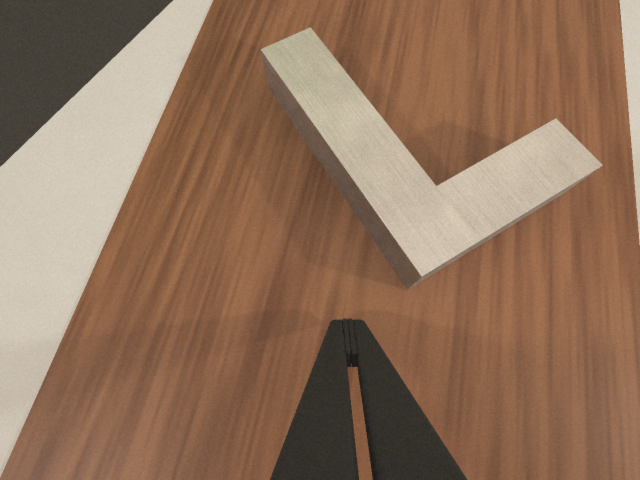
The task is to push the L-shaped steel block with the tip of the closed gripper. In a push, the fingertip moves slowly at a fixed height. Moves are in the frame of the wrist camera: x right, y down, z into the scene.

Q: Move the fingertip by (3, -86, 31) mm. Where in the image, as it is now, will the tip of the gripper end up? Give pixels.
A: (349, 129)

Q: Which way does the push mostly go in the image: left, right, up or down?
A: up

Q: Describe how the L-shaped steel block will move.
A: It slides, and turns clockwise by about 15° (seen from above).

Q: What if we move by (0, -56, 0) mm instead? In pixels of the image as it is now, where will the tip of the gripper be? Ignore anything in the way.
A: (347, 182)
